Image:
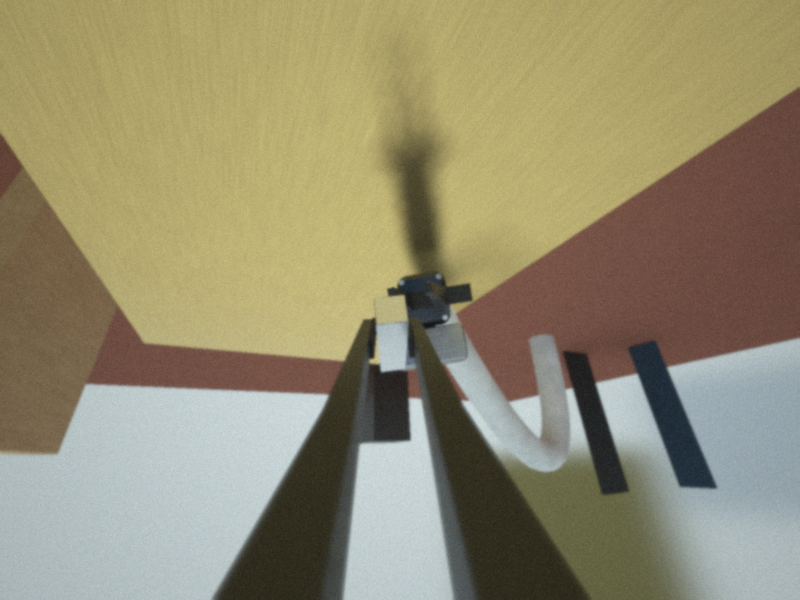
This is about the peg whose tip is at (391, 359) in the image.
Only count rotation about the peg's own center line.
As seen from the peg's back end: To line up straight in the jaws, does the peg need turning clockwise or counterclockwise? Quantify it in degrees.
clockwise, 5°
